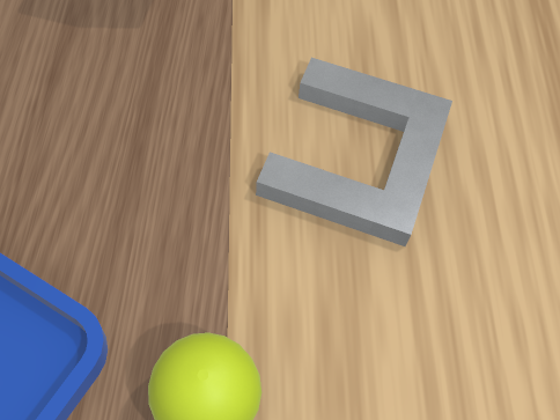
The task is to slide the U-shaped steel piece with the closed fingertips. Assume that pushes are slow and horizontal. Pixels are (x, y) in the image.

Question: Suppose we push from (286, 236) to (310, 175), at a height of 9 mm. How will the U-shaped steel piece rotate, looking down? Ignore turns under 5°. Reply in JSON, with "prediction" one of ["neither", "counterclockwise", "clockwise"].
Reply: {"prediction": "clockwise"}
